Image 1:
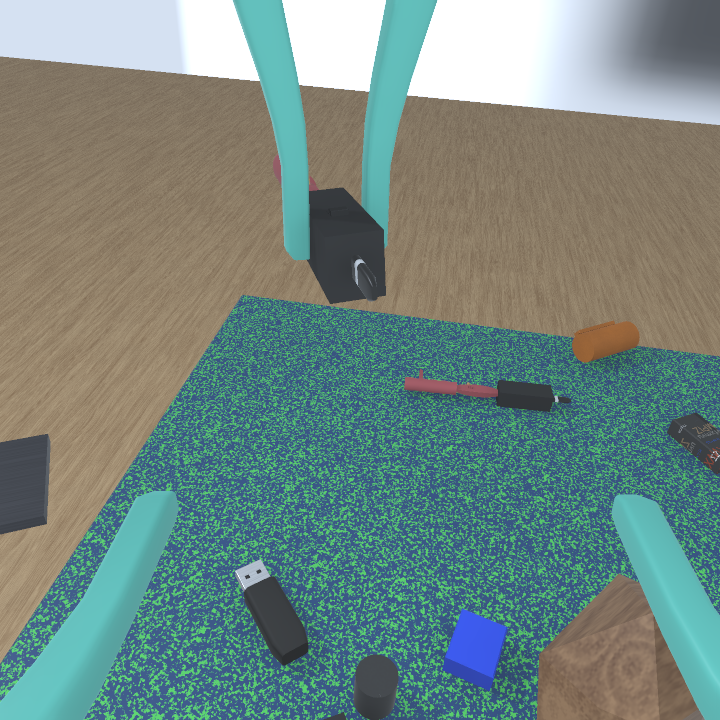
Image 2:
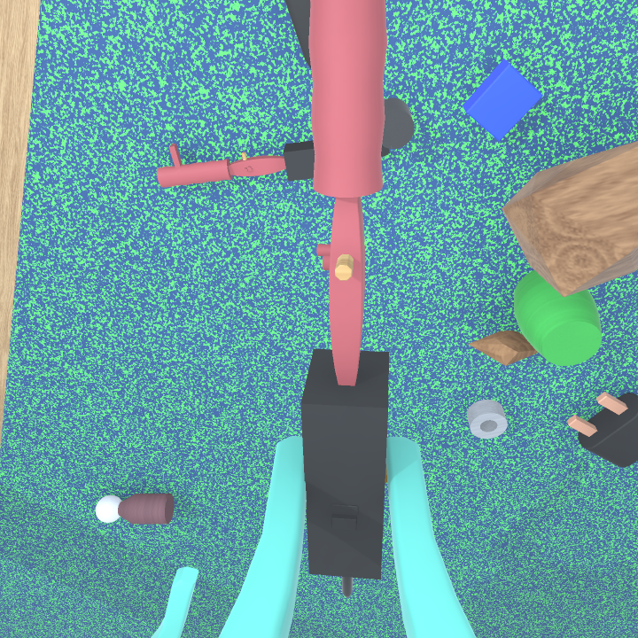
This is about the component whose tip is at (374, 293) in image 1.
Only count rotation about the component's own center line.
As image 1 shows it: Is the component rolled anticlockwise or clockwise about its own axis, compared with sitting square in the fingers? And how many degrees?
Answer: anticlockwise, 4°

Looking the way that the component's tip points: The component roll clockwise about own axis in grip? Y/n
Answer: yes
